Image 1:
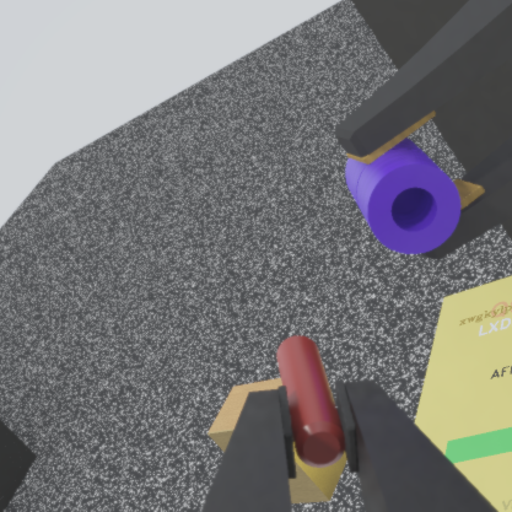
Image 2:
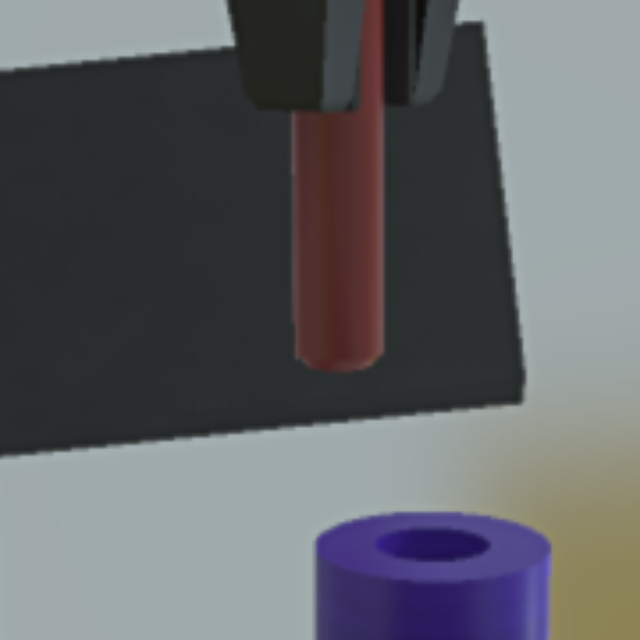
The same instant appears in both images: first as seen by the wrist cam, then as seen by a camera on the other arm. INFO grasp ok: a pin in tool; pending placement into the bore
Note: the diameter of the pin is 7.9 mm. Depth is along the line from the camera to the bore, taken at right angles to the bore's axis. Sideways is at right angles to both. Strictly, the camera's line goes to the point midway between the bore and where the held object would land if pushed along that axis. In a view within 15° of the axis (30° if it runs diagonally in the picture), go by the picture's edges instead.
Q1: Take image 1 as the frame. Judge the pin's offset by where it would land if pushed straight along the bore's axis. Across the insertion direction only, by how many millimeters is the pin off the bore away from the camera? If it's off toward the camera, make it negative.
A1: +15.0 mm
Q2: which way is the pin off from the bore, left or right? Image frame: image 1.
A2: left
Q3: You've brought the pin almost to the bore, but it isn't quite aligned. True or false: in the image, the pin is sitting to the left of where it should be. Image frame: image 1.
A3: True
